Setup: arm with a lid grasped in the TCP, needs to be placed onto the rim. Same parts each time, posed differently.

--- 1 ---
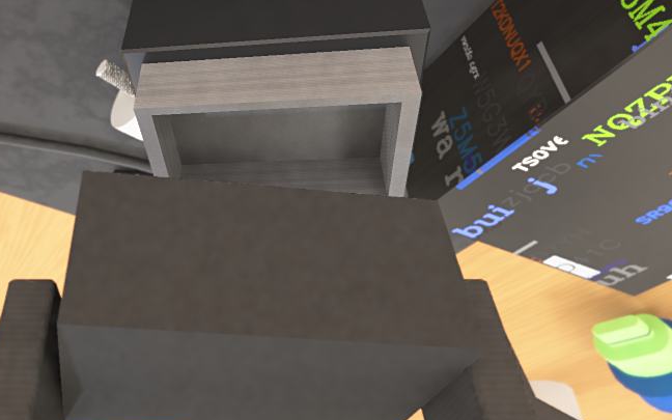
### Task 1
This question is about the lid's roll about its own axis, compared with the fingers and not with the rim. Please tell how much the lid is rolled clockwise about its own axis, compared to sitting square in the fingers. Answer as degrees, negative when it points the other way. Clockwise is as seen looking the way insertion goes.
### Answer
+7.7

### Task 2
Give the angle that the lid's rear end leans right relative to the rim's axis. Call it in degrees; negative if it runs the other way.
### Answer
+3.7

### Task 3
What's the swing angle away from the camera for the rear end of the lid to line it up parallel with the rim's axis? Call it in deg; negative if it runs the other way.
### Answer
+0.4

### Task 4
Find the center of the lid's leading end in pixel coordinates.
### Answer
(242, 249)

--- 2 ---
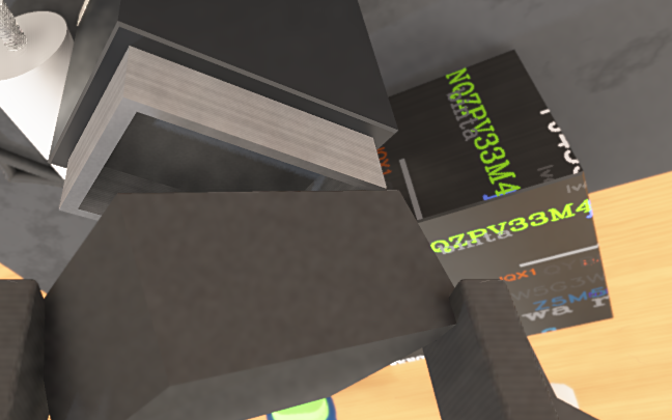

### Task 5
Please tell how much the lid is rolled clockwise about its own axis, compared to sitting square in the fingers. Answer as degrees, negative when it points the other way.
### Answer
+29.0

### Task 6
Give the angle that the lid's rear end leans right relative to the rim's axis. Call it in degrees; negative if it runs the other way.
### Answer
+17.3

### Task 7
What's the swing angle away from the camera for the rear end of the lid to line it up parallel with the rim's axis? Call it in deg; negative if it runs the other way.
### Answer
-10.4

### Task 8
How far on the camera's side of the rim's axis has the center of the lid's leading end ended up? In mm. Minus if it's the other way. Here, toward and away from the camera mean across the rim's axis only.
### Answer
+0.1

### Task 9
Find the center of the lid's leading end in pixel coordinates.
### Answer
(221, 248)

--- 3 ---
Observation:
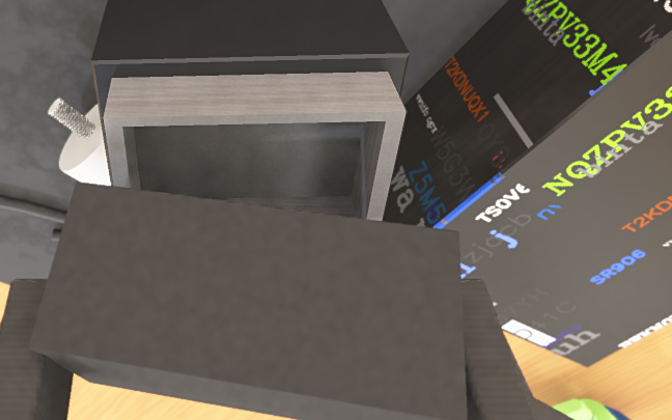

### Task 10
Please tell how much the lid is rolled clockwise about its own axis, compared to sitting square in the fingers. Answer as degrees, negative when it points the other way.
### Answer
-3.8

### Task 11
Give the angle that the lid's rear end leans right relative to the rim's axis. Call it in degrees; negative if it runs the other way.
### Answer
-12.1

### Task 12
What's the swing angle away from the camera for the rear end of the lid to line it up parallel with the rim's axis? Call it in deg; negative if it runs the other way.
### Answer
-22.3

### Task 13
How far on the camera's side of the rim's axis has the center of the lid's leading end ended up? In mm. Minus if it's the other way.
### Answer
-2.6

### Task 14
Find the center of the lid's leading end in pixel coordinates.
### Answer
(256, 245)

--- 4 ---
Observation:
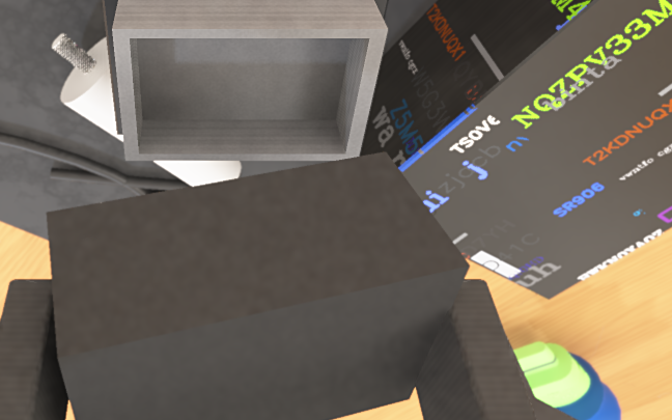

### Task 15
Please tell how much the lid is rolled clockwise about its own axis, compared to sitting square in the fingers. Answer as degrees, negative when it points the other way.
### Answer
0.0

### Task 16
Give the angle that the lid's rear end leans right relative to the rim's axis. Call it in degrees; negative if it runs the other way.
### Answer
+14.1

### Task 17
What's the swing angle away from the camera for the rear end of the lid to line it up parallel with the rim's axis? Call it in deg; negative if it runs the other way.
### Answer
-1.3

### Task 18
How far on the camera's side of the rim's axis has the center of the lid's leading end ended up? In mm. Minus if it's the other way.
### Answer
-12.5

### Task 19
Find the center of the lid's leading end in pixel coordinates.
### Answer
(221, 254)

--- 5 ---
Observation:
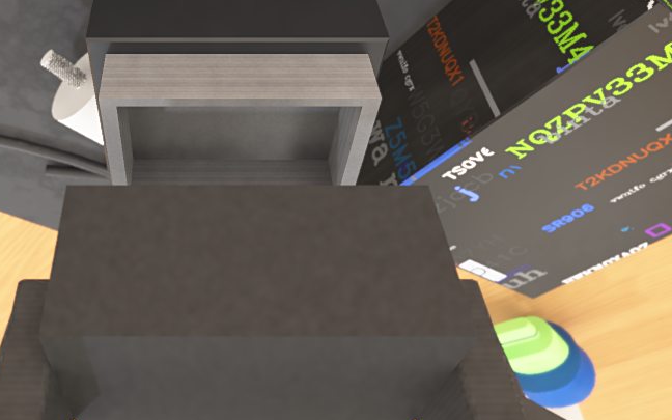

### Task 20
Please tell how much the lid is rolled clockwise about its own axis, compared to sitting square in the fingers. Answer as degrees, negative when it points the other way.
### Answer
0.0

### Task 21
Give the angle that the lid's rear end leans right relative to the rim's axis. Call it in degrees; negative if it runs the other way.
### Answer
0.0

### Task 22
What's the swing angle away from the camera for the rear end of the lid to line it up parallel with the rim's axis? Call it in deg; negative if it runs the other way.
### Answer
0.0

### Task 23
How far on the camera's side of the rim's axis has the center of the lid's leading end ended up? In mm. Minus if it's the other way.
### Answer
0.0

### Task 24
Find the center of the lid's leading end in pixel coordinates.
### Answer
(241, 249)

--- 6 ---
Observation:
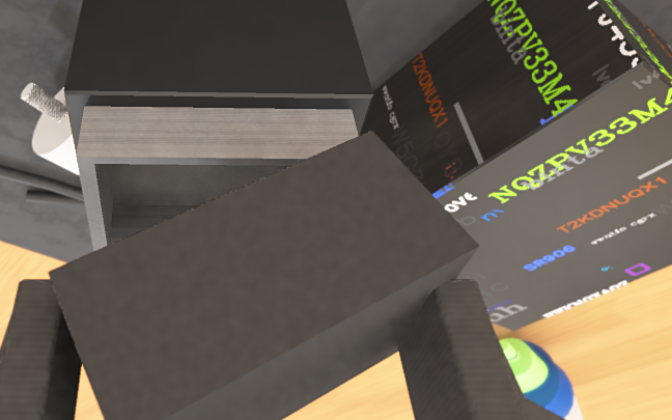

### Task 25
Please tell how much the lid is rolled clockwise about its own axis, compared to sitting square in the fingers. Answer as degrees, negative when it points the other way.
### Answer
+0.6

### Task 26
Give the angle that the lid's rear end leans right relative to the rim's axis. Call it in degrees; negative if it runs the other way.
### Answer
+27.2

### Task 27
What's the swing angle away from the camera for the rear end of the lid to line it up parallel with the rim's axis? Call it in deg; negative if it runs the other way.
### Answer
-3.8

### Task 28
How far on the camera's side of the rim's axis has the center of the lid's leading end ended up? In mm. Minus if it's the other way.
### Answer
+6.9

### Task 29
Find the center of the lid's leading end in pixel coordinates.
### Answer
(219, 254)

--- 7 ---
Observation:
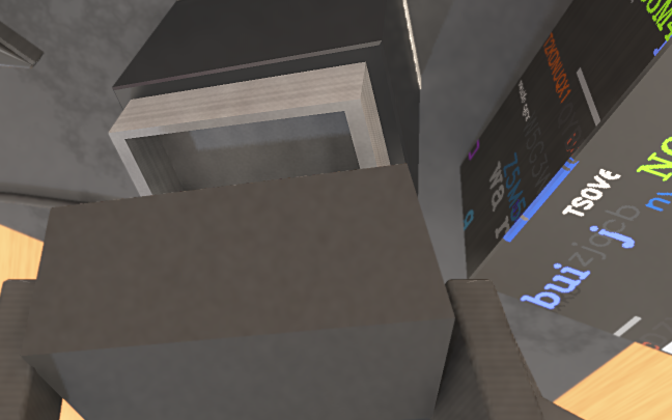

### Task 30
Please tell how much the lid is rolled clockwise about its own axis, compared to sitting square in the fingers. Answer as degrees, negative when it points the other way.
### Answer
-11.5

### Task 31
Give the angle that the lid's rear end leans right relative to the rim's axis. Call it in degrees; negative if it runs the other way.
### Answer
+18.0

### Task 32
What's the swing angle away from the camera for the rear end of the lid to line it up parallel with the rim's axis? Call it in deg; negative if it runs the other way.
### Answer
-6.2

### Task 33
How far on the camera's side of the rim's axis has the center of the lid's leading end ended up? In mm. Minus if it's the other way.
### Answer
+1.4

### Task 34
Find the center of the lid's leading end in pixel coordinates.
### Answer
(239, 249)

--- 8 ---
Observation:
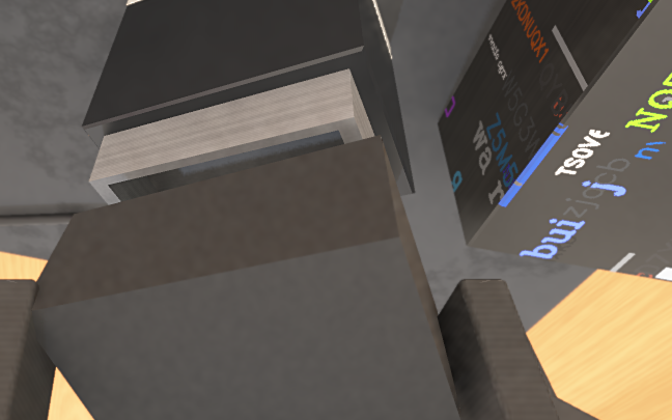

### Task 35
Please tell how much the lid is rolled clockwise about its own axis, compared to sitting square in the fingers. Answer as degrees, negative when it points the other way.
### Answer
-23.1

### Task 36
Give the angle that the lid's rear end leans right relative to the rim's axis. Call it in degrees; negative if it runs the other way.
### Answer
-2.6

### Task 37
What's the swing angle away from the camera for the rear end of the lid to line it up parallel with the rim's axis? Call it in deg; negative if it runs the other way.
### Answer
+13.9

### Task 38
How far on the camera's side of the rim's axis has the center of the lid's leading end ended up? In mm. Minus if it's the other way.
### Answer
-1.1

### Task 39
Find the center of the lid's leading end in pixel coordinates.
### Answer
(252, 259)
